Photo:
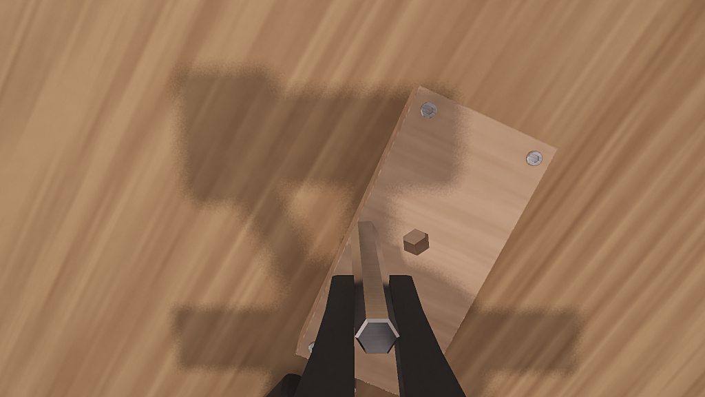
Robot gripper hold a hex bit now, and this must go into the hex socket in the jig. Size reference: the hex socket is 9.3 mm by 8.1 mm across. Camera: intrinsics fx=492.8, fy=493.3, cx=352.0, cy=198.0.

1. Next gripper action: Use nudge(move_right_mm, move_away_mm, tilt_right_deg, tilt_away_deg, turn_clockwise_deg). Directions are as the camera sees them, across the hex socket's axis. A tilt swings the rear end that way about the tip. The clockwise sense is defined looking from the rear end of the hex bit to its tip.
nudge(16.0, 5.8, -2, -1, 24)
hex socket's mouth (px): [416, 242]
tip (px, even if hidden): [364, 232]
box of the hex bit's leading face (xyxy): [353, 222, 375, 242]
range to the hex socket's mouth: 16.1 cm
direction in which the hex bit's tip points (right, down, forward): [-0.02, -0.26, 0.97]
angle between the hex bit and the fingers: 10.1°
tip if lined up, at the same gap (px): [416, 242]
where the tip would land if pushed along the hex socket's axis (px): [364, 232]
